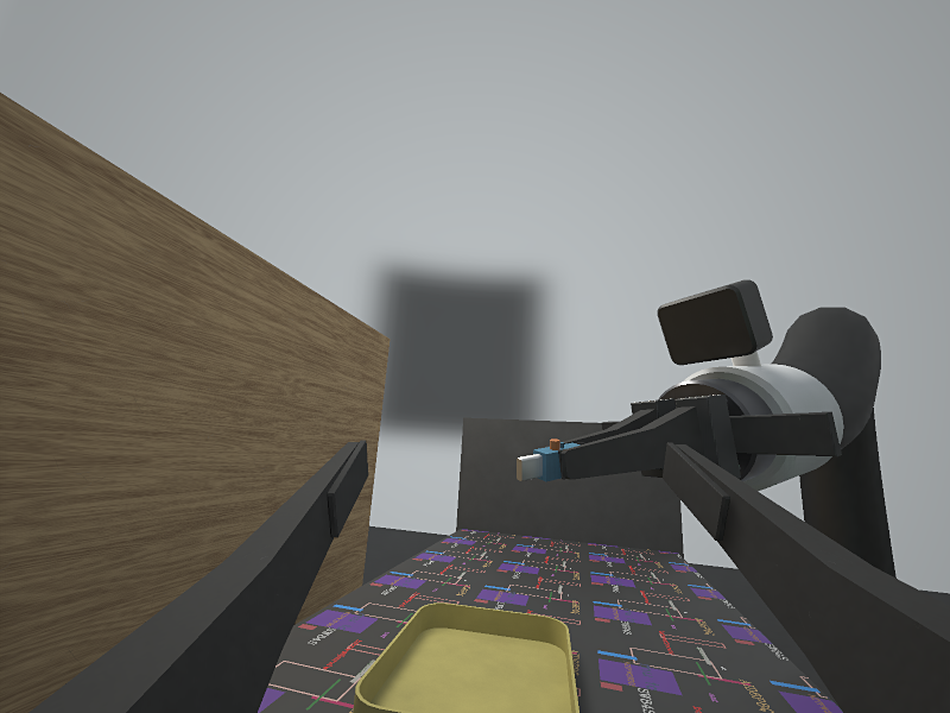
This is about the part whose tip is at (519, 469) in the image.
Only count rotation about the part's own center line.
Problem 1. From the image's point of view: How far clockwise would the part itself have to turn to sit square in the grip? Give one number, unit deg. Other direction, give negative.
-11

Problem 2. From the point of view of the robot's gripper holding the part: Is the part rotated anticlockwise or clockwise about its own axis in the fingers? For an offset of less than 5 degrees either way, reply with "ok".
anticlockwise
